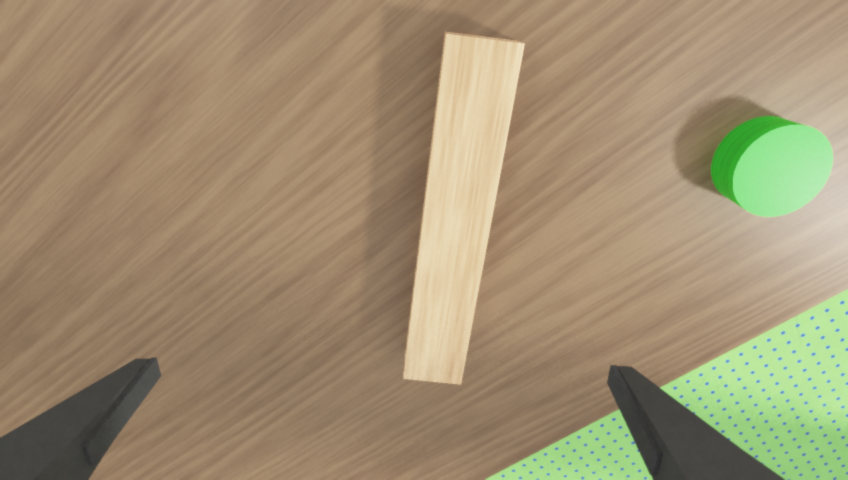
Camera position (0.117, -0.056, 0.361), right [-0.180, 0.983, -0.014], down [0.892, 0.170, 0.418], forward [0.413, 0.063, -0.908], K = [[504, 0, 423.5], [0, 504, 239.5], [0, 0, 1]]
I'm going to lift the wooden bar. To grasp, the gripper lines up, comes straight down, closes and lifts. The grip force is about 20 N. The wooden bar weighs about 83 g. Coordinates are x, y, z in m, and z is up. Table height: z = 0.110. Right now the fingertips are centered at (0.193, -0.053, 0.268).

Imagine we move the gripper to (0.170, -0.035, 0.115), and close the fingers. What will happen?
It's held firmly, and lifts cleanly.

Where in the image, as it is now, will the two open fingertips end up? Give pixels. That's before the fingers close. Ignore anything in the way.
(348, 132) and (559, 135)

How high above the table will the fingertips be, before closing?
0.005 m
